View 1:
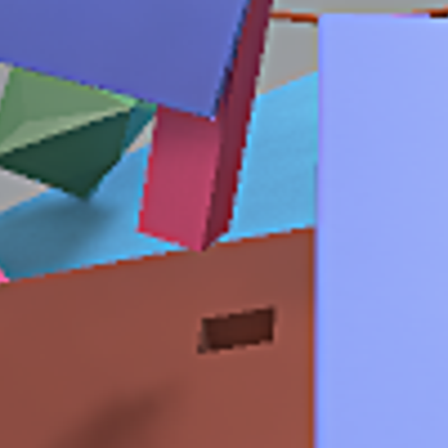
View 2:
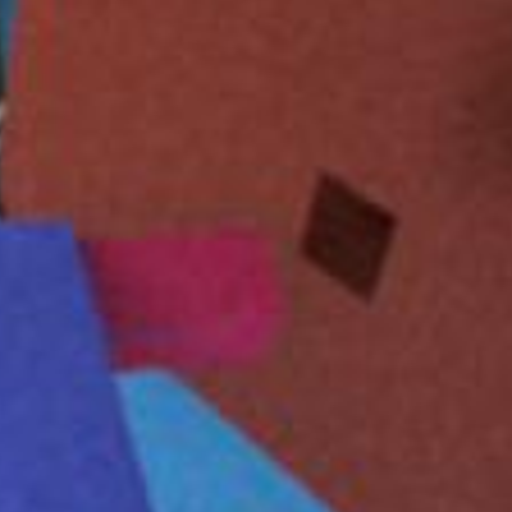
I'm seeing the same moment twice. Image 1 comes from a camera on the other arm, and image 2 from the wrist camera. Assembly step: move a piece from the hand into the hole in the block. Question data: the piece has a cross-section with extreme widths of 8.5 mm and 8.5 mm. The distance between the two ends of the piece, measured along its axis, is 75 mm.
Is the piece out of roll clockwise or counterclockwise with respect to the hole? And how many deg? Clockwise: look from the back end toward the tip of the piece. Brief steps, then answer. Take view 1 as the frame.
Across its tip, its midline runs from (152, 221) to (215, 241)
Matched to the hole, that would run from (149, 225) to (218, 237)
So it's rolled about 20° clockwise
=> clockwise, 20 degrees
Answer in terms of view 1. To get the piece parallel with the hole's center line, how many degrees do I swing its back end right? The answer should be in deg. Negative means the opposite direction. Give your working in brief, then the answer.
Tip at (183, 231)
10 mm back along its center line: (196, 154)
If it were straight, that would be at (165, 155)
The difference has a component of 31.0 px right
At about 8.47 px/mm, that's 31.0 / 8.47 = 3.7 mm
Its back end leans asin(3.7 / 10) = 22° that way, so its tip points left
=> -22
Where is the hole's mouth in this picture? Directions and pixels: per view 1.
(236, 329)
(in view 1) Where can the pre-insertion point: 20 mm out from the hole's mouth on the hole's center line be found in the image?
(201, 183)
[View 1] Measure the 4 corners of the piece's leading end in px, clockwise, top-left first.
(136, 231), (167, 210), (229, 231), (201, 252)
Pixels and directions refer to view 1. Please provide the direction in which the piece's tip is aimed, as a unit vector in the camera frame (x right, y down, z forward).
[-0.20, 0.86, 0.48]
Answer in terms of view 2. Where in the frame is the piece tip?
(256, 296)
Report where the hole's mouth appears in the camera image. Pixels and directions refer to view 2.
(345, 237)
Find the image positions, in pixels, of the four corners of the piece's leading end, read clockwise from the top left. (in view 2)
(258, 227), (286, 309), (255, 364), (229, 284)
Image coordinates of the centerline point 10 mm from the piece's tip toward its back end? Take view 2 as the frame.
(145, 303)
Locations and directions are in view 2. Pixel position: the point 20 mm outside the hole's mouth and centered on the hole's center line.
(179, 292)
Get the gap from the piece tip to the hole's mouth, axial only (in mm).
14.3 mm
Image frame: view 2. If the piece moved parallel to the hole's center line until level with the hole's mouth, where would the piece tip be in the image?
(374, 255)
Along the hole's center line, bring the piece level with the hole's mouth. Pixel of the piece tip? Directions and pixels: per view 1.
(209, 334)
